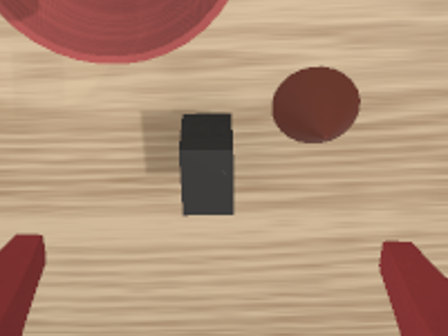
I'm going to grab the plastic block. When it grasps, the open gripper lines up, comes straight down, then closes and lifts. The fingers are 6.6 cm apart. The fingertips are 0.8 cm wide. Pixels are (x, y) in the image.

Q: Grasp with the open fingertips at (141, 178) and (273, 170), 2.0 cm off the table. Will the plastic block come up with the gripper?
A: Yes.
